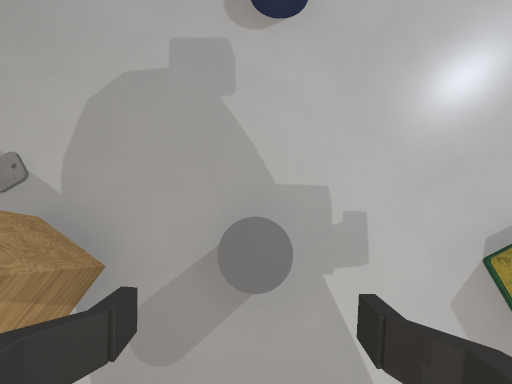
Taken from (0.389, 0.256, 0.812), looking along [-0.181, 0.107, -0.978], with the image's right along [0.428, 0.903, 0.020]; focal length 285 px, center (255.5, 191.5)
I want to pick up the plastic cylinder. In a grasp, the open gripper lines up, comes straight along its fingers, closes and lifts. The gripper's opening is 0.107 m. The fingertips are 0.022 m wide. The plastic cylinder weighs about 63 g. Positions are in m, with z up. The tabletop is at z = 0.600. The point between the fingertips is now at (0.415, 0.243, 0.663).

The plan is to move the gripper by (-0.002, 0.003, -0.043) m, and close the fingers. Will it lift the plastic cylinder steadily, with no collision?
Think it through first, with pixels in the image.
Open fingertips: (166, 291) and (334, 296)
Their height above the table: 0.021 m
Way in: clear.
The fingers overlap it by 0.026 m from their tips.
They meet a corner or a slope.
That's too steep for friction to hold.
Answer: No.
